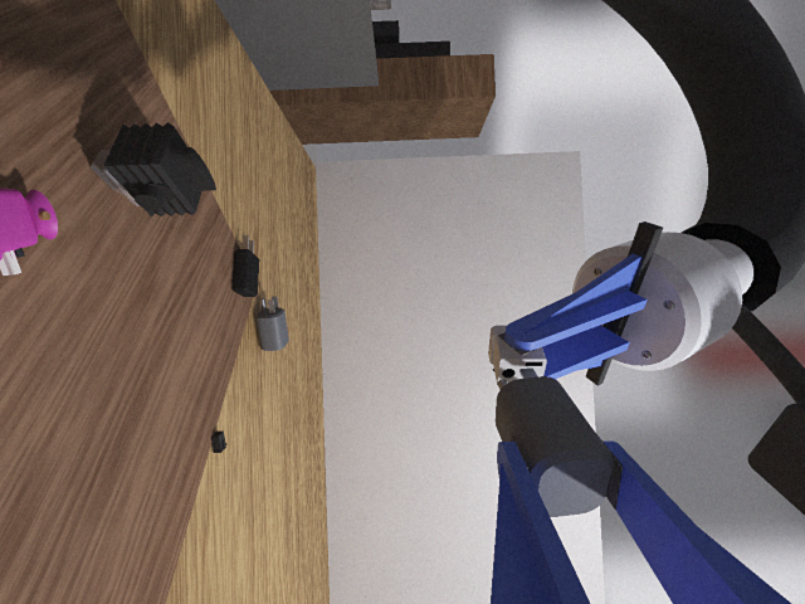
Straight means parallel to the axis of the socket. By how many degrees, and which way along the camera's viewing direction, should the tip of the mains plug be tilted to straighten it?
5.5° toward the camera
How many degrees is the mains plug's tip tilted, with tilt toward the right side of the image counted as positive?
-10.3°
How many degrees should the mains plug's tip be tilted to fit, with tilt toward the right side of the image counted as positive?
10.3°
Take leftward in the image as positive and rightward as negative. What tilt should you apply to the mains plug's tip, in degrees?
-10.3°
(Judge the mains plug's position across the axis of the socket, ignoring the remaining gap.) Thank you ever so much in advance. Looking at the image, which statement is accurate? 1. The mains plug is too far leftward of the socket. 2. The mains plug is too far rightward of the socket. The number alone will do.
1
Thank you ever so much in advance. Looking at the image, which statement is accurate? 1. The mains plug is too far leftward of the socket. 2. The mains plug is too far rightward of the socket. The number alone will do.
1
